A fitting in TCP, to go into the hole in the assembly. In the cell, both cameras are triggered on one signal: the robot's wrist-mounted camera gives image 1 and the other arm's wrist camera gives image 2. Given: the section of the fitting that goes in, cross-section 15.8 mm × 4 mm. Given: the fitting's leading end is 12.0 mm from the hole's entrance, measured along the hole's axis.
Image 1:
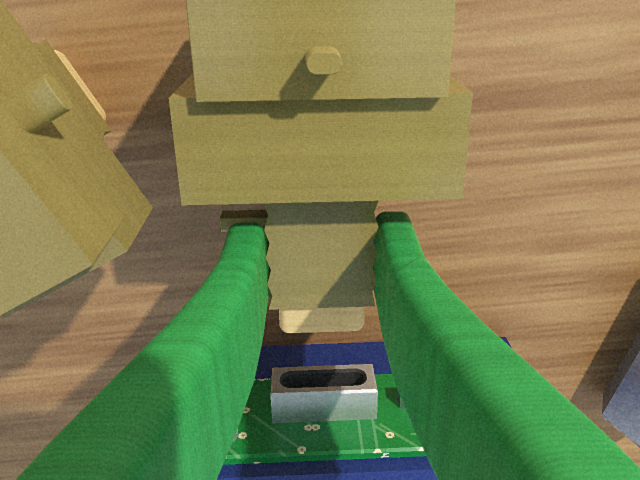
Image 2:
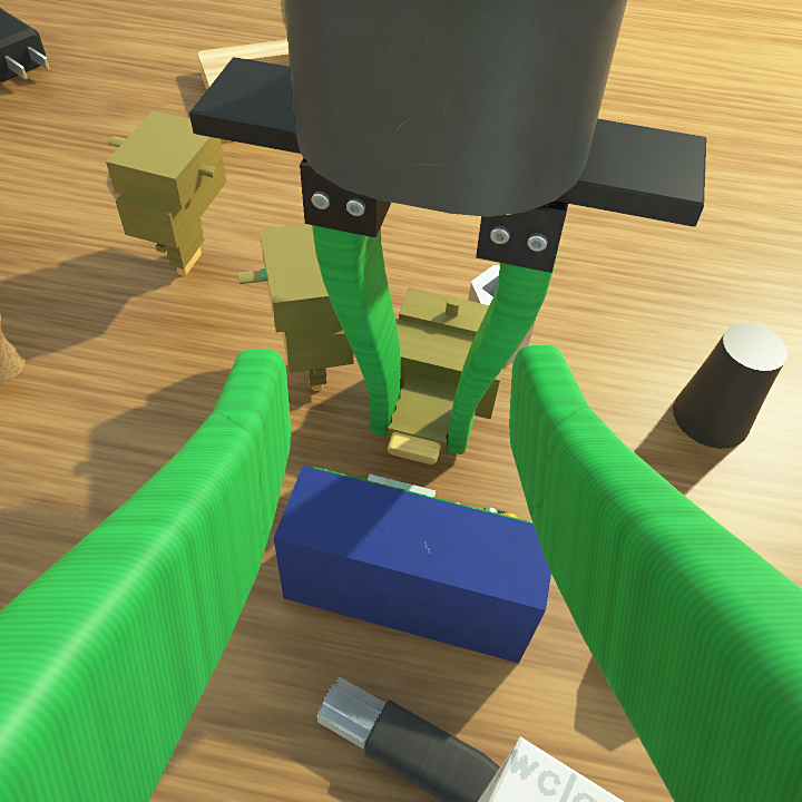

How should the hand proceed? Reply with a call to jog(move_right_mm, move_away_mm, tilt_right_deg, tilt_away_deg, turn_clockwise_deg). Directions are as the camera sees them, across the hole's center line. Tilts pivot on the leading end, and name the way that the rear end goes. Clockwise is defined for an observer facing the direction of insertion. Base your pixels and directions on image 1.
jog(0.1, 0.0, 0, 0, 0)

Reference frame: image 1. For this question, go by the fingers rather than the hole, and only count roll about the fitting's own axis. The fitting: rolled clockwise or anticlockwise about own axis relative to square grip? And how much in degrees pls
1.5° anticlockwise

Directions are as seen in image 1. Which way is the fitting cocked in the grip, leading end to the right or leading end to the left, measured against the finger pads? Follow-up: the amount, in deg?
0.0°

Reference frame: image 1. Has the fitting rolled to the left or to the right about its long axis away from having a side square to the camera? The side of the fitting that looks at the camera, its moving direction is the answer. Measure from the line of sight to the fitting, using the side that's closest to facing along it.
Right
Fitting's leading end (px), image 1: [321, 326]
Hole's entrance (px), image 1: [323, 378]
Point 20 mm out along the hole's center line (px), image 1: [321, 289]
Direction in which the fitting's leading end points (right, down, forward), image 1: [0.01, 0.90, 0.43]
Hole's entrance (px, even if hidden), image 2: [401, 488]
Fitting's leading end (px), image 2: [411, 456]
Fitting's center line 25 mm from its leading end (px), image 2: [430, 394]
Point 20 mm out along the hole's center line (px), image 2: [417, 435]
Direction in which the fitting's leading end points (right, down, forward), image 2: [-0.26, 0.75, -0.61]
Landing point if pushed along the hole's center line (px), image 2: [401, 488]
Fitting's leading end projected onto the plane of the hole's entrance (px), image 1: [323, 378]

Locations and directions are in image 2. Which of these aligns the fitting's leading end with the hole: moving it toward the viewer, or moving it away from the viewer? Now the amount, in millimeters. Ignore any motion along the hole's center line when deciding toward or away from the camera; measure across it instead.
0.0 mm
